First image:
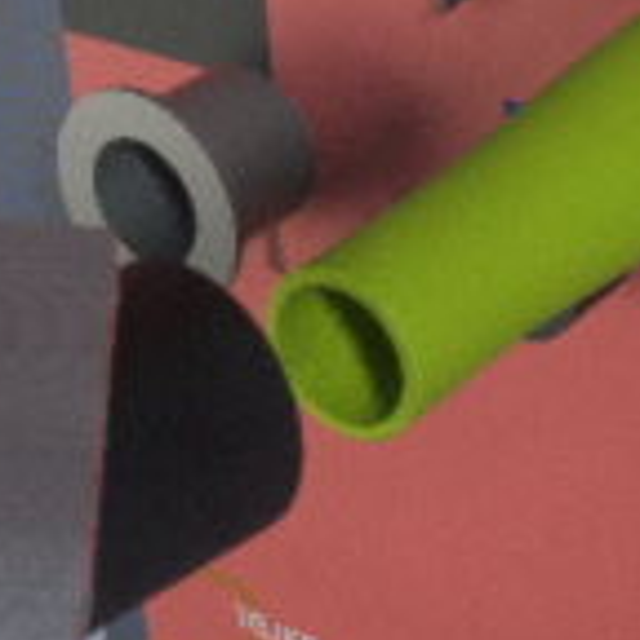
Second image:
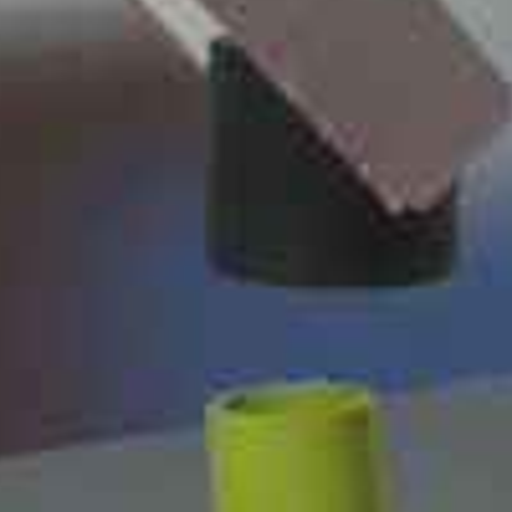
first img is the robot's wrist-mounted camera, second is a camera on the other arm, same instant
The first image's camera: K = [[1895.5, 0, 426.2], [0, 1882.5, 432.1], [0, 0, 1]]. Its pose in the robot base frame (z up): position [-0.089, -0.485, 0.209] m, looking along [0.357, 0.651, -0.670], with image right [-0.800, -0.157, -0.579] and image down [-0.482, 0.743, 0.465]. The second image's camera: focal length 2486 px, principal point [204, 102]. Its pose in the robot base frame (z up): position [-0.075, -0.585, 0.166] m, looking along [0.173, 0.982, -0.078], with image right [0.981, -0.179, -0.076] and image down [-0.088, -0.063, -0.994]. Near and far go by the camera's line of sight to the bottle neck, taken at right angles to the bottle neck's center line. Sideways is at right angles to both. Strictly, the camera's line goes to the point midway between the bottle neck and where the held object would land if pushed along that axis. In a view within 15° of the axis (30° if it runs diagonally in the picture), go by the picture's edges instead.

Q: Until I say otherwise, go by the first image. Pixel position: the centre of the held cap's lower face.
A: [196, 397]
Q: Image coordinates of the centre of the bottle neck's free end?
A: [339, 356]
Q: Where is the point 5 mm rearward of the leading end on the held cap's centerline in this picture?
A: [135, 428]
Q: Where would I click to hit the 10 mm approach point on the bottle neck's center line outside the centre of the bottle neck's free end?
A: [236, 429]
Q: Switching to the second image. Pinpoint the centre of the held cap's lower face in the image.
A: [330, 267]
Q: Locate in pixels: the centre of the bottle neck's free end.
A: [289, 399]
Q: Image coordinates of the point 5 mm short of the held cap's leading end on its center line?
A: [332, 199]
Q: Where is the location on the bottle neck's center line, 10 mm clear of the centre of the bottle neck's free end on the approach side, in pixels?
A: [279, 262]
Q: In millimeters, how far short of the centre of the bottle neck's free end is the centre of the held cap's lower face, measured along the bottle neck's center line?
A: 9.3 mm
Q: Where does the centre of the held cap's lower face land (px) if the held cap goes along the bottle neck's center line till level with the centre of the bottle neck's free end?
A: [339, 393]
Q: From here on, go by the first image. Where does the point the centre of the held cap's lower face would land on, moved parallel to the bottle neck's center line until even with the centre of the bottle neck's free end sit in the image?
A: [292, 332]
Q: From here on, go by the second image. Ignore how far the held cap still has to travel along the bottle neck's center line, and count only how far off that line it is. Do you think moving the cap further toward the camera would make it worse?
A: No
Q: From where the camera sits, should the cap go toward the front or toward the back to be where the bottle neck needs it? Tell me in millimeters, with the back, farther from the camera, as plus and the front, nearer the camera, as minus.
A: -1.0 mm
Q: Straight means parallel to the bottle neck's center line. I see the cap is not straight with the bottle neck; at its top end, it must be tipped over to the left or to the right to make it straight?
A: It must be tipped to the left.
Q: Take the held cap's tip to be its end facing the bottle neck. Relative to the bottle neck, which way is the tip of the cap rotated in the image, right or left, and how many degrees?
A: Left, 5 degrees
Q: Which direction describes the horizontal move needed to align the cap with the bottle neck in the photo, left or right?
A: Left
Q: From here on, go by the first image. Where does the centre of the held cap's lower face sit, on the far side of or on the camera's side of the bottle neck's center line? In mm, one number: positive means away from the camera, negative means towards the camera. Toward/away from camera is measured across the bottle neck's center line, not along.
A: +2.3
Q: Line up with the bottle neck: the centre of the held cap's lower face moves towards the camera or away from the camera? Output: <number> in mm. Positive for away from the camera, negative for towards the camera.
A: -2.3
